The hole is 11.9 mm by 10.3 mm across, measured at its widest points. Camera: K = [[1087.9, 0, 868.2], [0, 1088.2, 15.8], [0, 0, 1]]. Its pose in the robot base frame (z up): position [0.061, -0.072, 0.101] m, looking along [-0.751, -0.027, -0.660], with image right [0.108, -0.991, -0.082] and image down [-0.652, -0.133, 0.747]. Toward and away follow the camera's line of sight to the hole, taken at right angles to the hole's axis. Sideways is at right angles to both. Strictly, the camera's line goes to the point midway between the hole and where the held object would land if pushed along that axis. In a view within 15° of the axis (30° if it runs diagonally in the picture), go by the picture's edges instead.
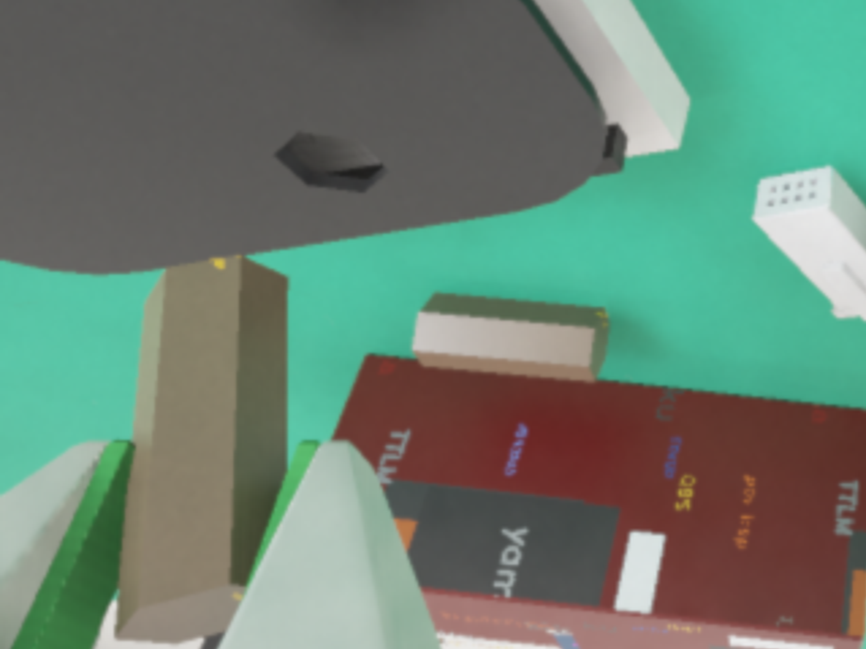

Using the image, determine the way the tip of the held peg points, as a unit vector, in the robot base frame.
[-0.01, 0.40, -0.92]
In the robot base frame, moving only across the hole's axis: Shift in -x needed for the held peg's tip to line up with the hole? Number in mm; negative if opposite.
6.9
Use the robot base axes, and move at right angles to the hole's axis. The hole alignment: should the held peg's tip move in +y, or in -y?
-y
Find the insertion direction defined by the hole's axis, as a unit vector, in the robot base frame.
[-0.03, 0.09, -1.00]
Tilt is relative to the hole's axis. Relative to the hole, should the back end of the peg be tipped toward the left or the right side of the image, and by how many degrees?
Toward the left side, 17 degrees
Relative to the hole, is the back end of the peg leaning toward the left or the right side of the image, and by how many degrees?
Toward the right side, 17 degrees
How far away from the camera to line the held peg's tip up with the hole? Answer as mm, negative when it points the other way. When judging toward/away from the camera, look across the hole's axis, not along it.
5.1
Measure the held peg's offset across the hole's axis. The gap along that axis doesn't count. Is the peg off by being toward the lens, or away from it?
Toward the lens, 5.1 mm.
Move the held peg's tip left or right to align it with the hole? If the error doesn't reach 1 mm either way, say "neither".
right
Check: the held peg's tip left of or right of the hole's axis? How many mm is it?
left, 5.3 mm
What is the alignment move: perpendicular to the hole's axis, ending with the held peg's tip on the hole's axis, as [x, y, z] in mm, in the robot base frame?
[-6.9, -2.6, 0.0]
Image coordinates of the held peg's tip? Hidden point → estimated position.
[218, 289]
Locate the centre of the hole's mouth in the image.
[331, 163]
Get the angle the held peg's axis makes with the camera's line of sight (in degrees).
59°
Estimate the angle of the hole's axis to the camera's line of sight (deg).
58°
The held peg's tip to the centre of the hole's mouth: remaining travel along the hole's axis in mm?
19.1 mm
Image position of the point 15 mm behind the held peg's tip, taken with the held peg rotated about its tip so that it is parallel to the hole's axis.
[147, 451]
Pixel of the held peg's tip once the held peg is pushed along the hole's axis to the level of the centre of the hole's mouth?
[290, 124]
